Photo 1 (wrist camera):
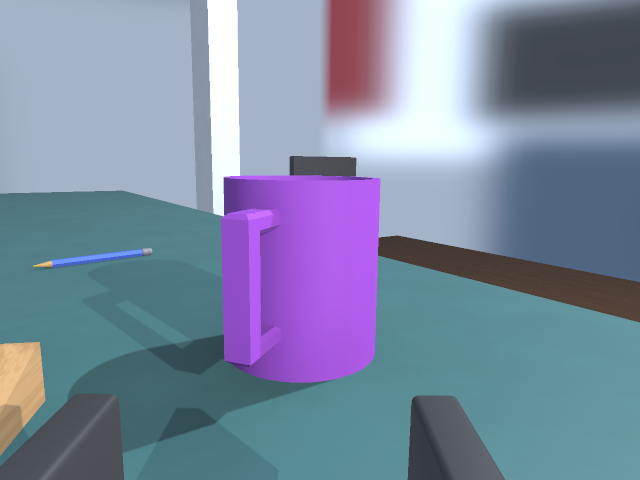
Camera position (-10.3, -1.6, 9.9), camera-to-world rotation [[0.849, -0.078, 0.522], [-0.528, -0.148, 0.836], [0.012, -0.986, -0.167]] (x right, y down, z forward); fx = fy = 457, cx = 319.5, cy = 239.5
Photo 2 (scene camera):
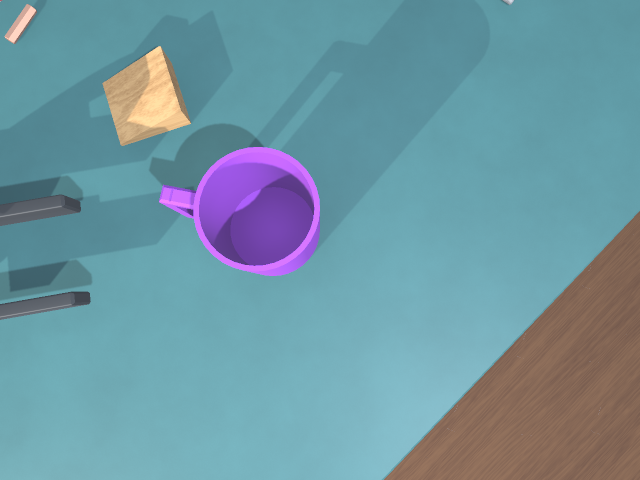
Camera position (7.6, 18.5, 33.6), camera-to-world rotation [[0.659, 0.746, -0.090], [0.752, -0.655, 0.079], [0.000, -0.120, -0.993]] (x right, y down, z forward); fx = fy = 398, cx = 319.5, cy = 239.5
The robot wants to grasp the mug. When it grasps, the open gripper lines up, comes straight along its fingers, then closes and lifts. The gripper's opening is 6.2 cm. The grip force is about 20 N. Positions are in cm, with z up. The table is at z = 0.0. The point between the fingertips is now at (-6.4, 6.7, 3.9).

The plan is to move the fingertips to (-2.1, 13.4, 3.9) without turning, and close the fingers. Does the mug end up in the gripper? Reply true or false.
false
